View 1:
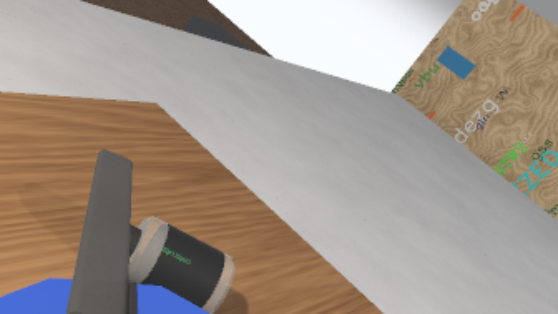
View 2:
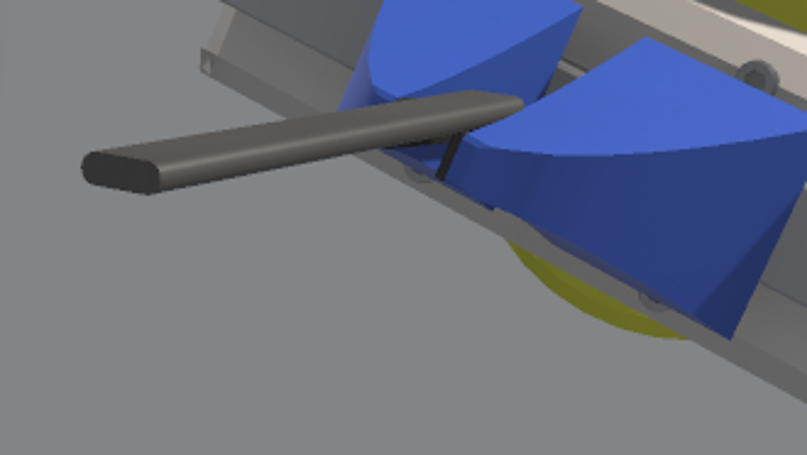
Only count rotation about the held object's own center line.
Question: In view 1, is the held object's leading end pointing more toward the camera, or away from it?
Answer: Away
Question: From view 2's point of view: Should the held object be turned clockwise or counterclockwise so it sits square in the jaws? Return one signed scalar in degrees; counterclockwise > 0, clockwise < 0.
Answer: -18
